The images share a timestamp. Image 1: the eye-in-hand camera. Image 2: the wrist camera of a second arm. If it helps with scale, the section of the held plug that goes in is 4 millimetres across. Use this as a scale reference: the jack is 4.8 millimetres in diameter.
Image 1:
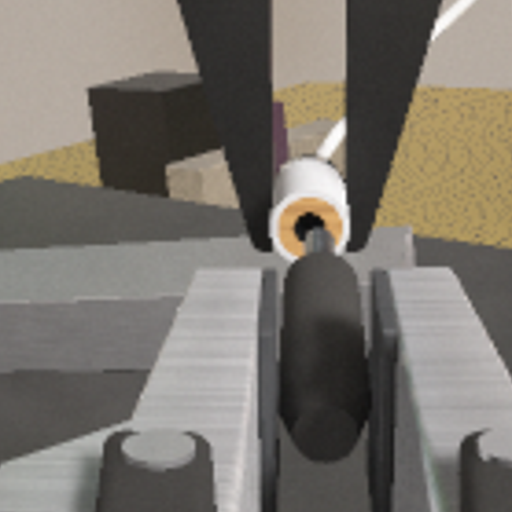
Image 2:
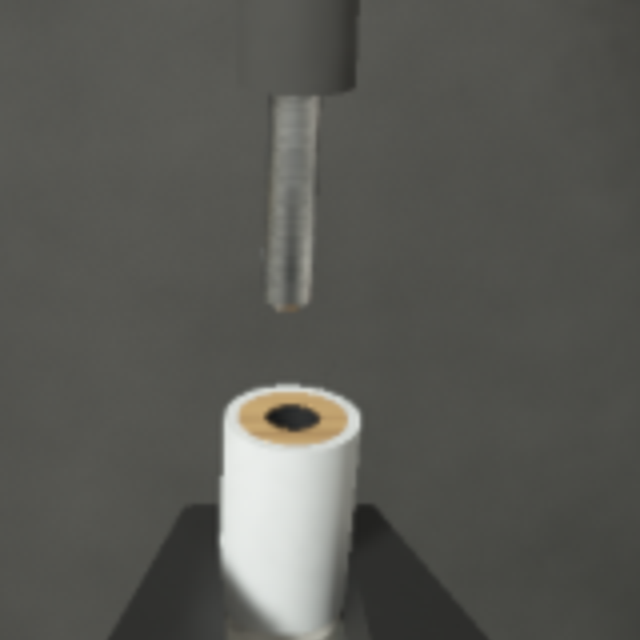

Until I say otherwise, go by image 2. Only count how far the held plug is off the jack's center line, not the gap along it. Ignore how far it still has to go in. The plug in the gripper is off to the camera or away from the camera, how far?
To the camera, 2 mm.
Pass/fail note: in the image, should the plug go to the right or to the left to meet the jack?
To the right
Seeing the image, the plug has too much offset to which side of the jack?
The left
